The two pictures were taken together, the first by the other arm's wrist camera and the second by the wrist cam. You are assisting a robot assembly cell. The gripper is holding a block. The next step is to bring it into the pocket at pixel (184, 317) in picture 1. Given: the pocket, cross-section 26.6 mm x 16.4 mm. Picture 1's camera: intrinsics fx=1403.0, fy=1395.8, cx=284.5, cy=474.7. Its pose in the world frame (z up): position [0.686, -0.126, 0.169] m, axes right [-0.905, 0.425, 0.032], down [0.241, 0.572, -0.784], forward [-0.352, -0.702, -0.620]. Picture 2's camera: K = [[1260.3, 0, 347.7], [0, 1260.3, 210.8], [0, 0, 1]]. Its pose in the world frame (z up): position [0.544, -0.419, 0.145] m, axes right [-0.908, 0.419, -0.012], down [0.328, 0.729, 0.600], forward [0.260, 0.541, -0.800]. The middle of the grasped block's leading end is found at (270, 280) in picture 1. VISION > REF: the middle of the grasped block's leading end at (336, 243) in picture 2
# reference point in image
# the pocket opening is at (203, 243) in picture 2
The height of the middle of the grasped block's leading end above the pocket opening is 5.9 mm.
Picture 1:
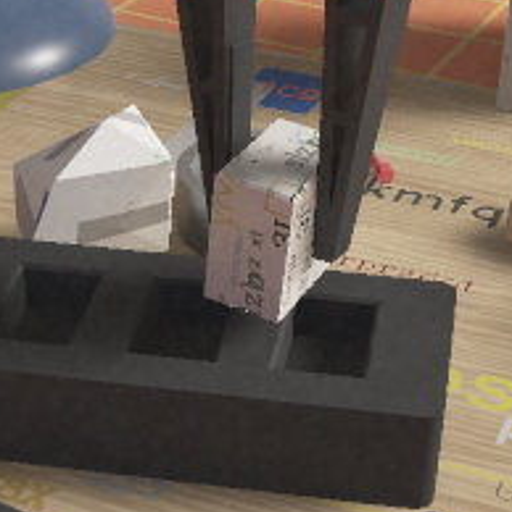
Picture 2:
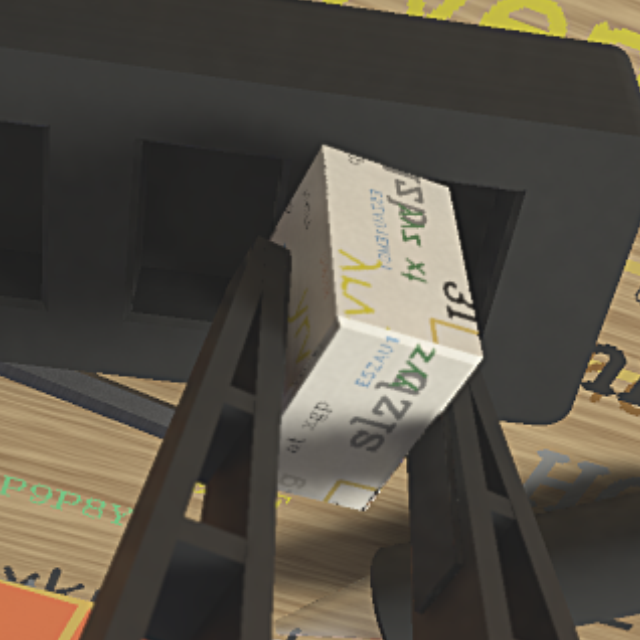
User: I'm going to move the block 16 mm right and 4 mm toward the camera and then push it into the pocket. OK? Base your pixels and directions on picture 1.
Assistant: No. That move goes the wrong way. Tilt the block's back end 4.5° left and 3.7° away from the camera, pivoting on its leading end. Roll it 16.6° counterclockwise, as seen from its back end. Move the block 16 mm left and 4 mm toward the camera. Then slide it straight in.

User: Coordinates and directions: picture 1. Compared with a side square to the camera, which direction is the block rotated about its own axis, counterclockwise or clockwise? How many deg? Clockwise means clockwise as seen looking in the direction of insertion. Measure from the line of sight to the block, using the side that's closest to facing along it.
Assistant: clockwise, 21.7°

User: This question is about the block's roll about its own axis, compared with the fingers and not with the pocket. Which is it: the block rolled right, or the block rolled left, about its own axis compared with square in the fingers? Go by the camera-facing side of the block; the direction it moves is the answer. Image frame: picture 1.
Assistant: right
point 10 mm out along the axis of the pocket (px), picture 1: (183, 271)
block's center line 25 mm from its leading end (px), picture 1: (284, 165)
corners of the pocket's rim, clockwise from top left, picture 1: (157, 278), (238, 286), (213, 359), (126, 350)
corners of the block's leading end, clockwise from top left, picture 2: (325, 147), (440, 186), (346, 328), (239, 298)
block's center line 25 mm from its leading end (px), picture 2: (351, 411)
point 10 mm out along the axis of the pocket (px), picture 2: (193, 297)
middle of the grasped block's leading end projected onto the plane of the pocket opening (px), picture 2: (337, 213)
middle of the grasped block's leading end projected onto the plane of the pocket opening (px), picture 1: (269, 306)

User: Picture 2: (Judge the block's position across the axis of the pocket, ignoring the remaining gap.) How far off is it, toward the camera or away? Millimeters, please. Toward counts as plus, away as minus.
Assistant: +7 mm
